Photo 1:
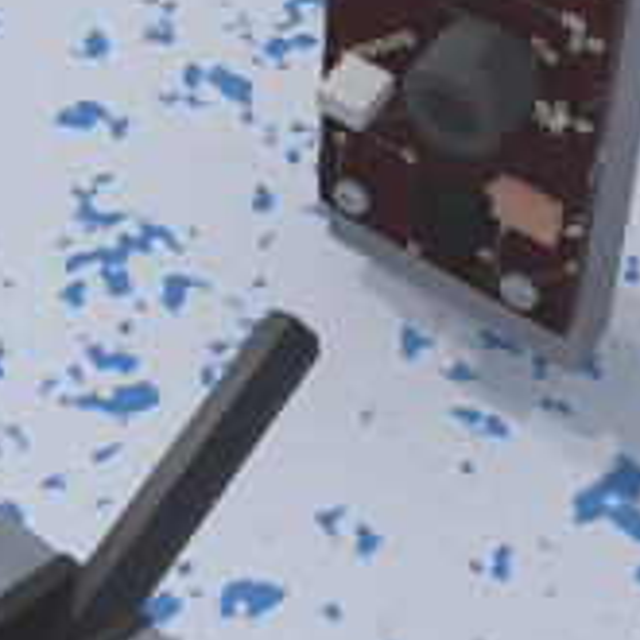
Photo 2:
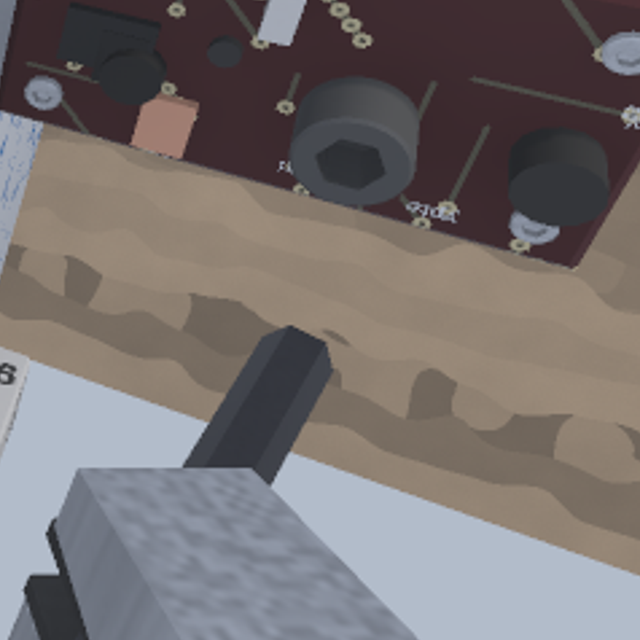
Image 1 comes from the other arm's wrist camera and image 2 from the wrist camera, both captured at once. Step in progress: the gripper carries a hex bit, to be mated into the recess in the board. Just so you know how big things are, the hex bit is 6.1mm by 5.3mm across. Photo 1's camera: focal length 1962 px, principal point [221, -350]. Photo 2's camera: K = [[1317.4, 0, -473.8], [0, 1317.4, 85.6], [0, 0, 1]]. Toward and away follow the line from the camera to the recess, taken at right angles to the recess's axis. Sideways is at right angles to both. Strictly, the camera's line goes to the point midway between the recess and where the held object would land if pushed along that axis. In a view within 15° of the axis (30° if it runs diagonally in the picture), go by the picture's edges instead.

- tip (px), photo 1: [297, 328]
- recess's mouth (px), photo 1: [448, 113]
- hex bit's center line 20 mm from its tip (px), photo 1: [163, 516]
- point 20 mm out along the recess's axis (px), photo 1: [338, 247]
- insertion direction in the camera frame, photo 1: [0.59, -0.47, 0.66]
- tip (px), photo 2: [298, 351]
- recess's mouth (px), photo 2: [350, 164]
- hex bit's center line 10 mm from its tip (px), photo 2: [260, 417]
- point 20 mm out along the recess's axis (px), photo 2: [331, 287]
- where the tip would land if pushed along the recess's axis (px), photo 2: [329, 169]
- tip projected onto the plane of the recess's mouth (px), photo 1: [457, 129]
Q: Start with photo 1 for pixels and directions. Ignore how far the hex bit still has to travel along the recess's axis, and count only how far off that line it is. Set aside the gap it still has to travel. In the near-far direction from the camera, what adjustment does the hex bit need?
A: Move it nearer the camera.
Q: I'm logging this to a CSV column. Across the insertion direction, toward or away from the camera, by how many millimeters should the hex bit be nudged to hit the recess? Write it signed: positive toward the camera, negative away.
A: 1.0
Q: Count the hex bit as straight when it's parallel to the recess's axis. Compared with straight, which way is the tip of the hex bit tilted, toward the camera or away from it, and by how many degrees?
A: Toward the camera, 11.4°
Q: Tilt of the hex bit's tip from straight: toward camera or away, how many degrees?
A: Toward, 11.4°
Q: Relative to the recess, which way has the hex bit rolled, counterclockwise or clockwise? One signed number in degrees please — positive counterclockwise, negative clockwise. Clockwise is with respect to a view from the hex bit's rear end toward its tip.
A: -2.4
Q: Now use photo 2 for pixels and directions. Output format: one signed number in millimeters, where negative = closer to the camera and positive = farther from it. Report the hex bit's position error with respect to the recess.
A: 0.9
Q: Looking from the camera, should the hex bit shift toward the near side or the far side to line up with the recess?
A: Near side
